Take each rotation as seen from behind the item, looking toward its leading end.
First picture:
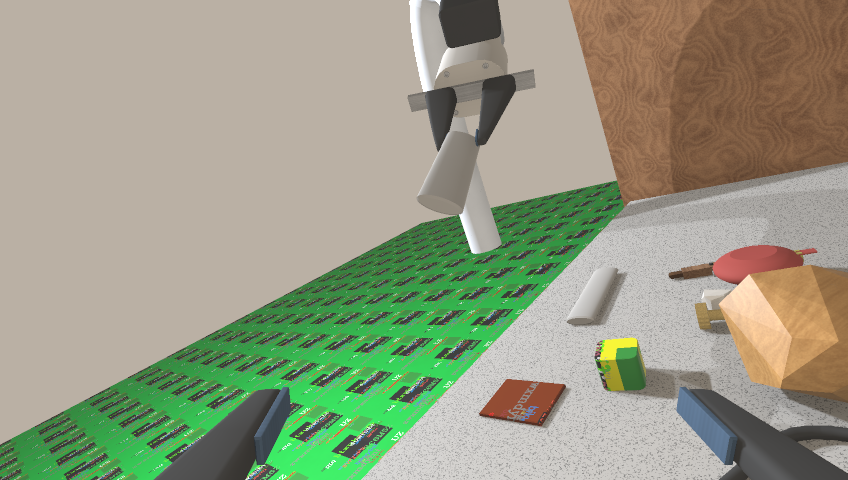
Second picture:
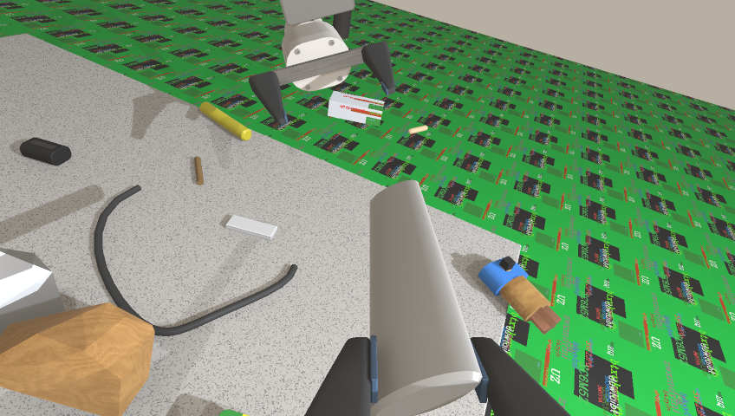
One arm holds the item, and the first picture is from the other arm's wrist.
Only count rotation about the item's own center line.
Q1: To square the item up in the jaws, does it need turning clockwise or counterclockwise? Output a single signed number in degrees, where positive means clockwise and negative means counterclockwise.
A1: 28
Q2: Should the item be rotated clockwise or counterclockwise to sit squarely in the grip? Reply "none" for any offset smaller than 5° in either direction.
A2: Clockwise
